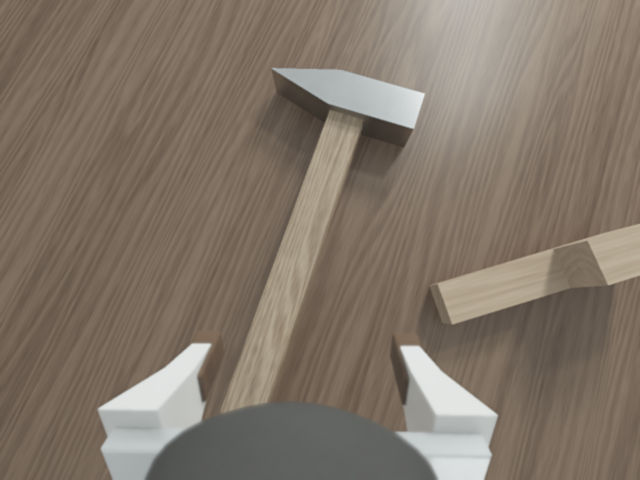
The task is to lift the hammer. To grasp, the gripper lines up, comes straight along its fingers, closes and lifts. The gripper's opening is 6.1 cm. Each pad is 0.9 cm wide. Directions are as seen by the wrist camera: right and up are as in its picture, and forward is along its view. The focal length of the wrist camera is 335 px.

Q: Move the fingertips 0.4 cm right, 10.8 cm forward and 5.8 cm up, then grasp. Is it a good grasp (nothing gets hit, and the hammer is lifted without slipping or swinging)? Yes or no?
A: No

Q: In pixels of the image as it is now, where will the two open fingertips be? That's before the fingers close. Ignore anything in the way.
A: (273, 209) and (362, 210)

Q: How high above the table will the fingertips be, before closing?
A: 1.6 cm

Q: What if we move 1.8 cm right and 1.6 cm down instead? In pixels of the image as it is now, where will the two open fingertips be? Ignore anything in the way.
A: (273, 387) and (440, 389)

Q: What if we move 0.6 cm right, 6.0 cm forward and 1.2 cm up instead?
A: (265, 286) and (377, 287)
